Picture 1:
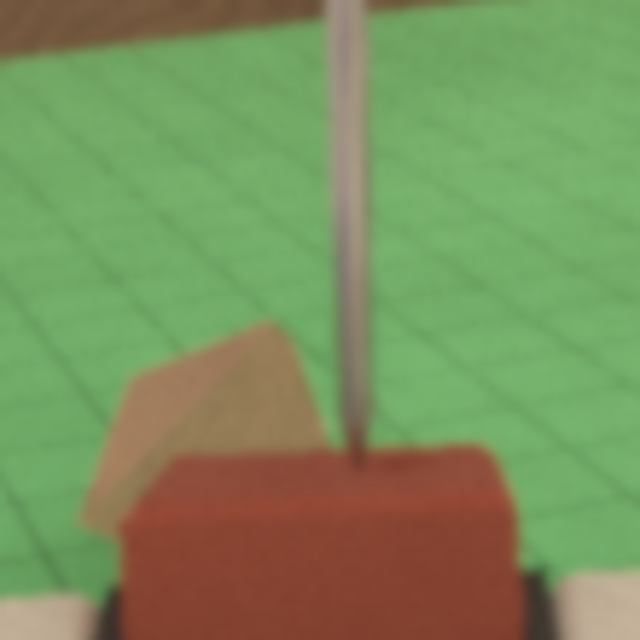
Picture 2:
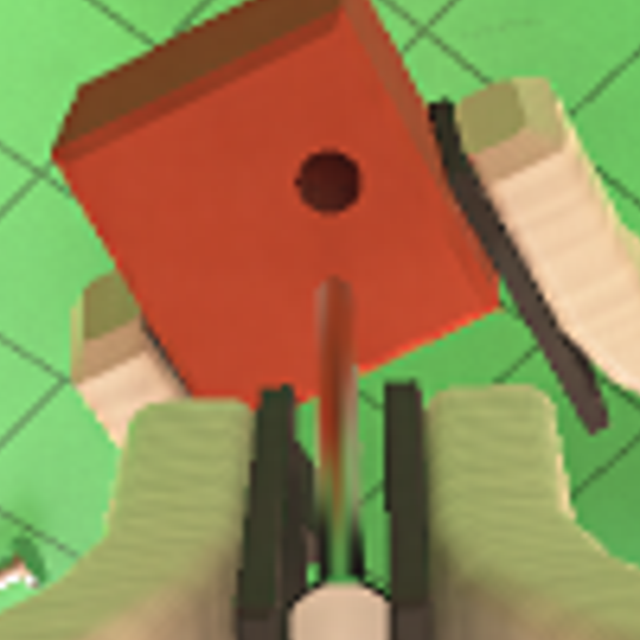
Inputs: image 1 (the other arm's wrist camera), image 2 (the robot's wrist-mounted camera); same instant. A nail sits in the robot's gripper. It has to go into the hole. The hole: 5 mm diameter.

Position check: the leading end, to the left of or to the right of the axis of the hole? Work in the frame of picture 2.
Right
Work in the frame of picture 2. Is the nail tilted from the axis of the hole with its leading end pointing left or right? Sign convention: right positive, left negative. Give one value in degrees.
-1
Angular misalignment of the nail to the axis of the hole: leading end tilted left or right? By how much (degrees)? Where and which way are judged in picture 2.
Left, 1 deg
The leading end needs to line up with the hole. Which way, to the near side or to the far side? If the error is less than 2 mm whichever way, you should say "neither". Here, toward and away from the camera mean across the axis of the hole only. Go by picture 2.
Near side
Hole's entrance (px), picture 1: [403, 462]
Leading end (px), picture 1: [357, 474]
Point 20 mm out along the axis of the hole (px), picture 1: [390, 167]
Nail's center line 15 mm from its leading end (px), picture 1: [351, 243]
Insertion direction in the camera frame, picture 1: [0.04, 0.99, 0.10]
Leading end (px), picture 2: [334, 276]
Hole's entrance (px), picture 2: [329, 182]
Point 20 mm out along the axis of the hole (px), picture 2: [323, 275]
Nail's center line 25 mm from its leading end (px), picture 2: [337, 409]
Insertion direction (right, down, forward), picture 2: [-0.03, -0.34, 0.94]
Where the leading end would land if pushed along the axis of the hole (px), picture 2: [334, 275]
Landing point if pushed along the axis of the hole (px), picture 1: [357, 477]
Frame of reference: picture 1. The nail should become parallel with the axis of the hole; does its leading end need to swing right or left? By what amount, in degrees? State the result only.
Right, 1 deg
